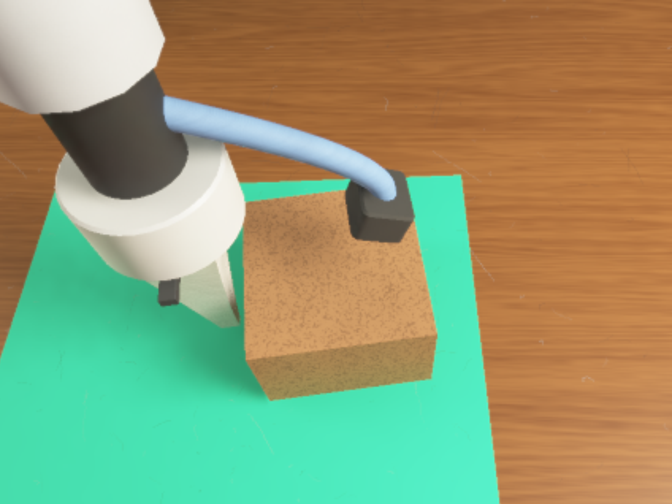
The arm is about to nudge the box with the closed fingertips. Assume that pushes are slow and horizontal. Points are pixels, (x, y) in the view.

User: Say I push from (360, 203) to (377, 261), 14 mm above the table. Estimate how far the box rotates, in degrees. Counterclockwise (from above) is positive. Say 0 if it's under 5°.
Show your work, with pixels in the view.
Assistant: In the view, it goes mostly down.
The center of mass is at (338, 291). Projected to the push's height, it's at (340, 306).
The push's line passes right of the center of mass.
Pushing down, right of the center of mass, turns it clockwise.
Answer: -12
